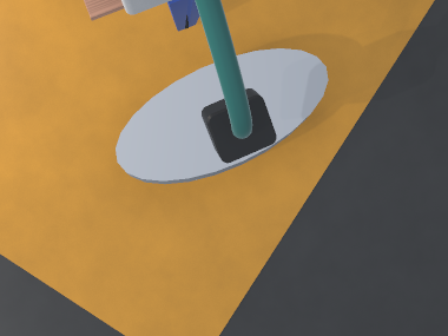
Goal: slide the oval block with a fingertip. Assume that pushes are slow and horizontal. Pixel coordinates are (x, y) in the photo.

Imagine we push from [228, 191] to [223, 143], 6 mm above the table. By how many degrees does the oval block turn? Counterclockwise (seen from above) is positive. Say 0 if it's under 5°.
0
